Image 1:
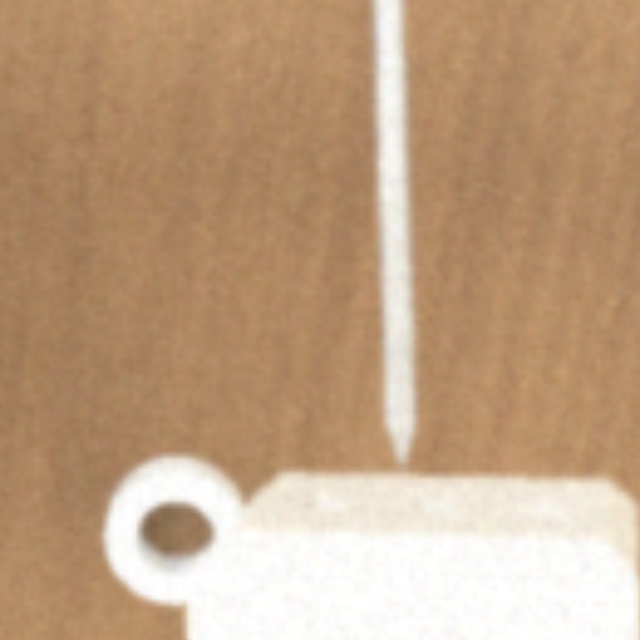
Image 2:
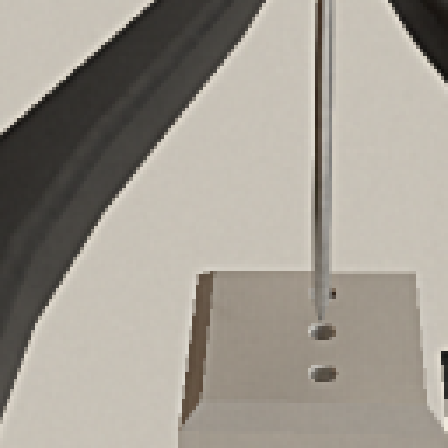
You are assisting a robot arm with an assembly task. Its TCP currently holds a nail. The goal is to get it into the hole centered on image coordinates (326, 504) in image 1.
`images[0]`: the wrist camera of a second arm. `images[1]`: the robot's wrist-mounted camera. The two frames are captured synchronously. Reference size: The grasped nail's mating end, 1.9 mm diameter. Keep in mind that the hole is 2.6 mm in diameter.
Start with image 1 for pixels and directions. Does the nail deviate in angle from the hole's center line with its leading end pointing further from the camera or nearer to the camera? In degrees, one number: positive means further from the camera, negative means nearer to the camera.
0
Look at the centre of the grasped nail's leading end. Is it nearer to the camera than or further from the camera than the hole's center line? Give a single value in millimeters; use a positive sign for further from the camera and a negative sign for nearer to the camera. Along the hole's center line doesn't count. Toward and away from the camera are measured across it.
-0.4
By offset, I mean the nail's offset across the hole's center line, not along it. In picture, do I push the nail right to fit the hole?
No
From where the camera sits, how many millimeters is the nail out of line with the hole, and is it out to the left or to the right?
4.9 mm, to the right
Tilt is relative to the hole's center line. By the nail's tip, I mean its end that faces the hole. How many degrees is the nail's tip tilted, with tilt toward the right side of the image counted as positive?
2°
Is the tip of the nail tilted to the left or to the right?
The tip is tilted to the right.
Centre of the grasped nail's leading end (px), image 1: [402, 464]
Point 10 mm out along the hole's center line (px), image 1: [326, 351]
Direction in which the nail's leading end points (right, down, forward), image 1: [0.03, 0.98, 0.21]
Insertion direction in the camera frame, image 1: [-0.01, 0.98, 0.22]
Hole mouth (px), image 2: [322, 373]
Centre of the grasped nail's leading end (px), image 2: [321, 321]
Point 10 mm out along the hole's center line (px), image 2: [323, 288]
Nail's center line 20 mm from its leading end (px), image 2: [323, 155]
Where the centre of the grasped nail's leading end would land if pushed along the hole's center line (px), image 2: [320, 343]
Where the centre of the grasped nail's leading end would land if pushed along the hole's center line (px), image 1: [402, 505]
